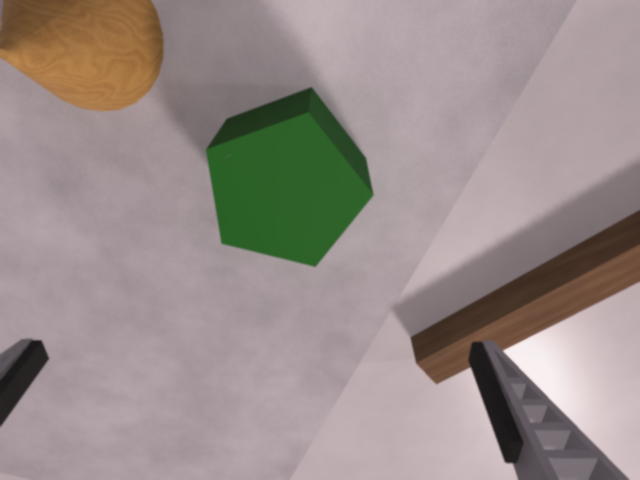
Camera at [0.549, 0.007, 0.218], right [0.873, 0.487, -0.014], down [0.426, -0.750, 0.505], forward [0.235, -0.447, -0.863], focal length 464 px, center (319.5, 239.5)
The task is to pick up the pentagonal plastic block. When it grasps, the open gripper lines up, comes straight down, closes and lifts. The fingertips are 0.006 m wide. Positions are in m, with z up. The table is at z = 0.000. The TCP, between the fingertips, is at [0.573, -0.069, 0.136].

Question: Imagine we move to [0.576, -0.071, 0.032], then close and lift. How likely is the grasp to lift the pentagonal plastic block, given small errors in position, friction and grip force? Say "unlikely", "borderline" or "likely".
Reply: likely

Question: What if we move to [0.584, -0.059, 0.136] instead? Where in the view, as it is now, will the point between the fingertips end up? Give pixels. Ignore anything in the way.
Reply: [317, 338]
